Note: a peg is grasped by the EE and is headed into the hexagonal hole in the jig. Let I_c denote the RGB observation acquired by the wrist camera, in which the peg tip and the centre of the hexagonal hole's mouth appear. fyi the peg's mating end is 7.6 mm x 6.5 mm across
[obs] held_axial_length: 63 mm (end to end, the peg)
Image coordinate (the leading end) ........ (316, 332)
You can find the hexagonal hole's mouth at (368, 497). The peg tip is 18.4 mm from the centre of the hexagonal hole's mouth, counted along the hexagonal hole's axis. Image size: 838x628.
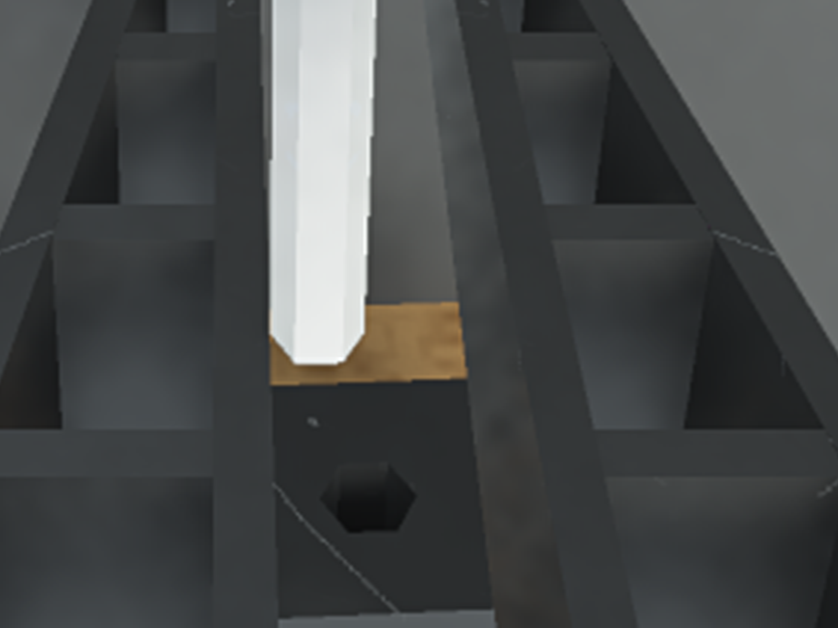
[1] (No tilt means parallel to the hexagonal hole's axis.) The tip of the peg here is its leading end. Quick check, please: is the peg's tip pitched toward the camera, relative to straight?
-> Yes
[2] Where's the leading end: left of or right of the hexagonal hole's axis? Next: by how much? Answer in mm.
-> 4.8 mm left
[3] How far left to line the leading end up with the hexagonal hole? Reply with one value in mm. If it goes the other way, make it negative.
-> -4.8
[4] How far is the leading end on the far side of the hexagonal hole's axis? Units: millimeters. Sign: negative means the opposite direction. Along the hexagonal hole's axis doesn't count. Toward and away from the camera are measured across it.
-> 0.5
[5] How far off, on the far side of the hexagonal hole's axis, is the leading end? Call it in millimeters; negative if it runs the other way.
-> 0.5
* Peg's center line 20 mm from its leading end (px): (321, 137)
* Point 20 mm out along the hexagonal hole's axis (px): (376, 326)
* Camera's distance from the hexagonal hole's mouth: 18.7 cm
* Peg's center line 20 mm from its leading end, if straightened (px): (322, 142)
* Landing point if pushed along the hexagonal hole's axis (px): (312, 488)
